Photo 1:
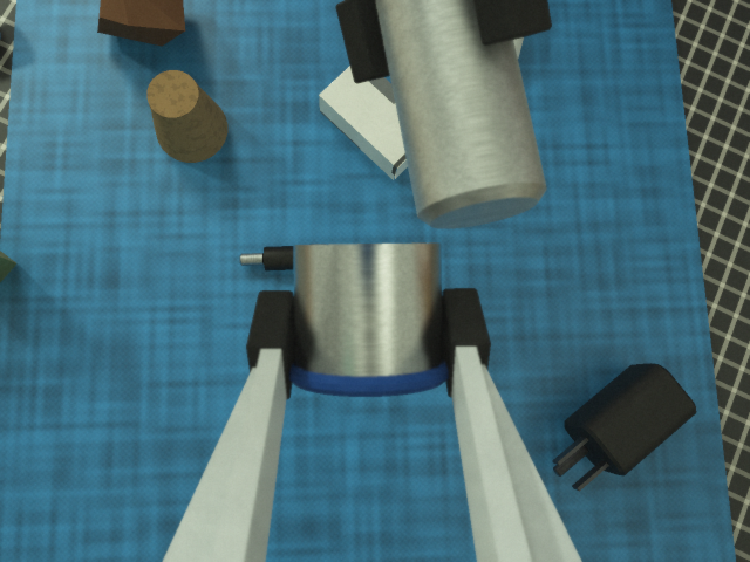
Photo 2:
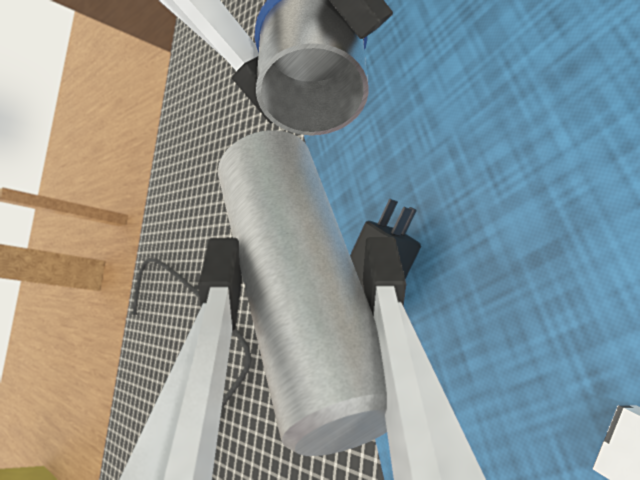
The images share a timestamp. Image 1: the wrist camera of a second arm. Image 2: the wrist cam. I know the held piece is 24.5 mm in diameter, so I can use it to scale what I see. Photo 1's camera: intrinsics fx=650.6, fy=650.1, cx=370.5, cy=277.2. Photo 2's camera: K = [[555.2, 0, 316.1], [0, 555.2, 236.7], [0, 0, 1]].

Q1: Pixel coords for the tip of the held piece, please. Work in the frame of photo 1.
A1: [483, 214]
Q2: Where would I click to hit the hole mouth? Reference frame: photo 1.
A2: [367, 243]
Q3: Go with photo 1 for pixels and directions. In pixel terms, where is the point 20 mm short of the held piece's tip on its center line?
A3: [462, 114]
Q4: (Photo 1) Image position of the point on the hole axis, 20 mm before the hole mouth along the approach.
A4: [366, 134]
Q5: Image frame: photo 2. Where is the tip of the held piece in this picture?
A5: [263, 161]
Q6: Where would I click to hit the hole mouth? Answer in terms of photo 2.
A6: [312, 93]
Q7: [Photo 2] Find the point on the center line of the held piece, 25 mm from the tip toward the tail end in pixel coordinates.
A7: [286, 234]
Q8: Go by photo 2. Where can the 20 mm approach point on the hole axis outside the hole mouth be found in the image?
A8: [313, 150]
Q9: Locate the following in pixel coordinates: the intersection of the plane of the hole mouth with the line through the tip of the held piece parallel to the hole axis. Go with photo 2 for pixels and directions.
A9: [264, 147]
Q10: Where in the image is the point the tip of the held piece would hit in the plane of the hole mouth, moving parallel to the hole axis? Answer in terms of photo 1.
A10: [483, 242]
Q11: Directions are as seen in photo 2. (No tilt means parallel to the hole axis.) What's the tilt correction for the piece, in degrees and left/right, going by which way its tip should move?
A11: 14.7° right
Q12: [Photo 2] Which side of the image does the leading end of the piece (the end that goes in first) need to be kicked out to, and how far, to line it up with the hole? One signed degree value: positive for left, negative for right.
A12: -14.7°
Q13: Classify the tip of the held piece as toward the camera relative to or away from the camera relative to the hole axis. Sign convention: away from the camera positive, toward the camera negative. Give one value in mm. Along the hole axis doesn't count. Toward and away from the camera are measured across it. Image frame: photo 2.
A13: 18.4
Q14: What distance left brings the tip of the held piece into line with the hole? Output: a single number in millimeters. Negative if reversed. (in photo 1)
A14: 21.6
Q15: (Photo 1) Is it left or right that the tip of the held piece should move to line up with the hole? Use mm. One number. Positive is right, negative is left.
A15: -21.6
